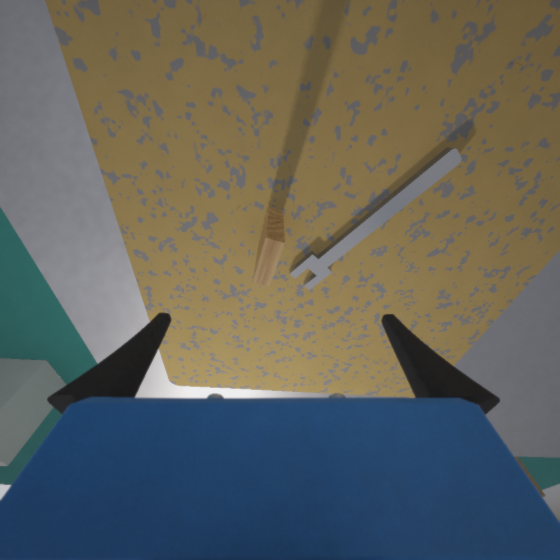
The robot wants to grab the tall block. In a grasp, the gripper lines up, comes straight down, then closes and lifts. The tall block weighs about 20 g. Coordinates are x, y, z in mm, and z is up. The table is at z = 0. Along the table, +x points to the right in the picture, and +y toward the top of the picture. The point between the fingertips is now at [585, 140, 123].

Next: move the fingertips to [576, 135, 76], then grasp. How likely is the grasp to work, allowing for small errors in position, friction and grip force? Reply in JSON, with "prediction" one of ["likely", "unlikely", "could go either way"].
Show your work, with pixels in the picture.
Open fingertips: [186, 272] and [341, 273]
Their height above the table: 76 mm
Way in: clear.
Between the pads: nothing. They close 10 mm short of it.
Answer: {"prediction": "unlikely"}
